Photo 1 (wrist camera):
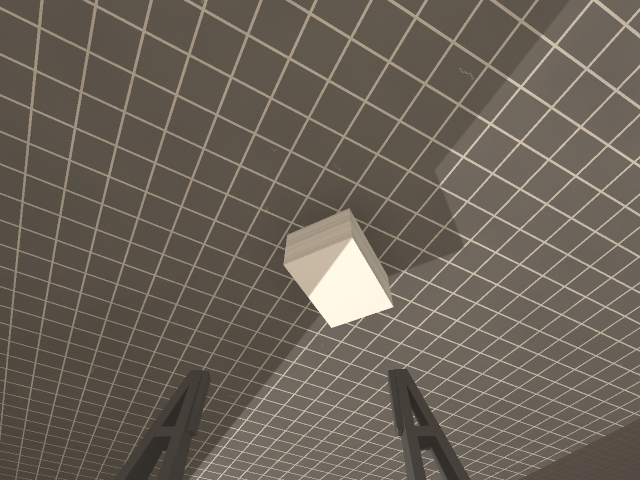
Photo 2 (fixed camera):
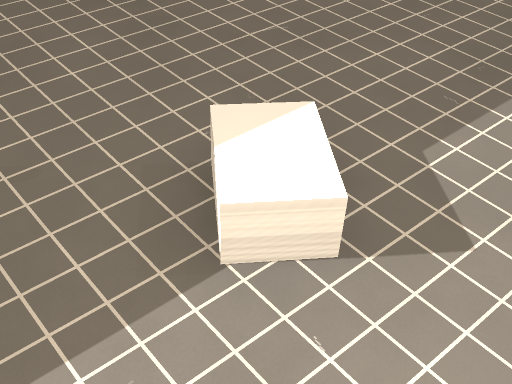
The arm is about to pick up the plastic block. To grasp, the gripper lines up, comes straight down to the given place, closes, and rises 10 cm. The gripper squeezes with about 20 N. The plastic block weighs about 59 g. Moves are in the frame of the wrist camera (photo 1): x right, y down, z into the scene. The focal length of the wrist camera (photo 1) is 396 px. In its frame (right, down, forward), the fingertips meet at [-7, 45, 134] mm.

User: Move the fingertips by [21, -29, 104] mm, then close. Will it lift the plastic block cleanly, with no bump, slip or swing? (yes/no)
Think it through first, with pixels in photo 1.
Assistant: Open fingertips: [292, 268] and [392, 267]
Their height above the table: 10 mm
Way in: clear.
The fingers overlap it by 17 mm from their tips.
Width at the pads: 47 mm
Once gripped, the pads press on it about 25° from head-on.
Weight: about 59 g
Center of mass: [340, 270], 1 mm horizontally from the middle of where it's gripped
The pads can hold that.
Answer: yes
